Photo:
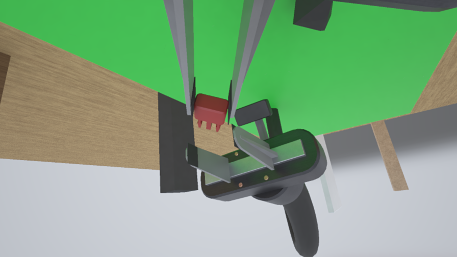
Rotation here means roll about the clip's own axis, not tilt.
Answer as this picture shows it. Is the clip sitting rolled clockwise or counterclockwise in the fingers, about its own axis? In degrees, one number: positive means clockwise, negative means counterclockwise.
9.9

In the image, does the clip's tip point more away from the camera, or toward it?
away

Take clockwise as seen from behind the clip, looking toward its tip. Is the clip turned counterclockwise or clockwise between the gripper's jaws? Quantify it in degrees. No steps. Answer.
9.9° clockwise
